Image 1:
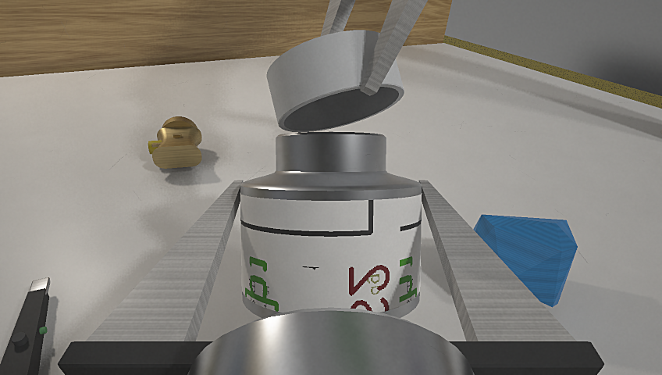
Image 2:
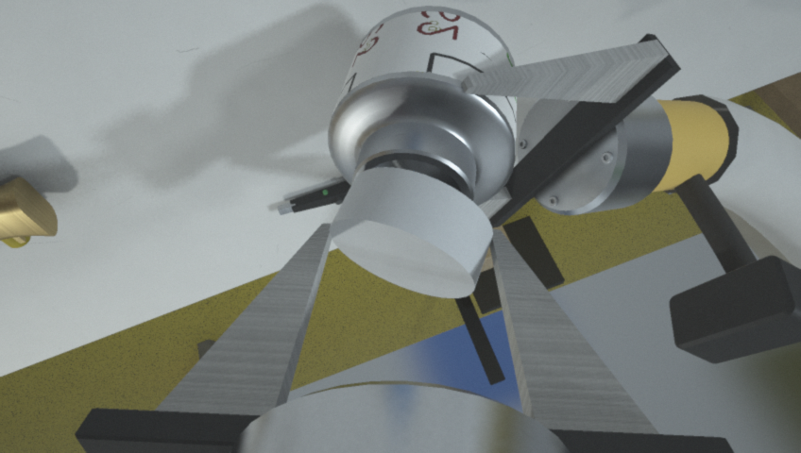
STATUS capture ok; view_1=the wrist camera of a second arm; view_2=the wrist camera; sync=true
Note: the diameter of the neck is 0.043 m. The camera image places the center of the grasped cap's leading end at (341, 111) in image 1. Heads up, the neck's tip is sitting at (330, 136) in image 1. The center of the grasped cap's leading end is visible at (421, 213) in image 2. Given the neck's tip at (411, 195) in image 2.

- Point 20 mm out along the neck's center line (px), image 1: (330, 84)
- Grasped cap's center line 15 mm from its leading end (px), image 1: (331, 74)
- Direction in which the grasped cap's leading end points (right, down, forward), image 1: [0.24, 0.97, -0.07]
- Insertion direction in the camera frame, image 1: [0.00, 1.00, 0.07]
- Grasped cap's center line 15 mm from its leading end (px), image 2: (404, 252)
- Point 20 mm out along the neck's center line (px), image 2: (402, 242)
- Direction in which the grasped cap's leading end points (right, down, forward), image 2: [0.38, -0.84, 0.40]
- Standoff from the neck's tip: 9 mm
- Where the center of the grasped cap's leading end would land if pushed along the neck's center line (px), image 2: (424, 192)
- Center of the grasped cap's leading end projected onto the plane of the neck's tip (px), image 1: (341, 135)
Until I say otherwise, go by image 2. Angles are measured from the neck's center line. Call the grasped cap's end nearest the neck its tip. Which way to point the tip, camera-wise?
Away from the camera.
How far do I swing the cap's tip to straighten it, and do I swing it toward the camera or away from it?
11°, away from the camera
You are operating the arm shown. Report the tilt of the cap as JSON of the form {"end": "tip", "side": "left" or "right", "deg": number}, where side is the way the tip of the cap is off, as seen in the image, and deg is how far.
{"end": "tip", "side": "right", "deg": 12}
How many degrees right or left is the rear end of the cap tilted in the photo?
12° left.
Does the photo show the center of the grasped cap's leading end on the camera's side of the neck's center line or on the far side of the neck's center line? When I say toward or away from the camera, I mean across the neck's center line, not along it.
Camera's side
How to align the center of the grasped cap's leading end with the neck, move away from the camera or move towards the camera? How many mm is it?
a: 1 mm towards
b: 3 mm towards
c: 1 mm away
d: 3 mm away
d
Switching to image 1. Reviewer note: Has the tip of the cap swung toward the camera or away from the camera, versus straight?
The tip has swung 8° toward the camera.
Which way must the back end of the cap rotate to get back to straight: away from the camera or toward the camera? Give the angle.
Toward the camera, 8°
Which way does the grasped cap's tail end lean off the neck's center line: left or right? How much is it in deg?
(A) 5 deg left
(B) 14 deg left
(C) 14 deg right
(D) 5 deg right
B
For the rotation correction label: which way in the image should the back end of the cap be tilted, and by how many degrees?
Right, 14°
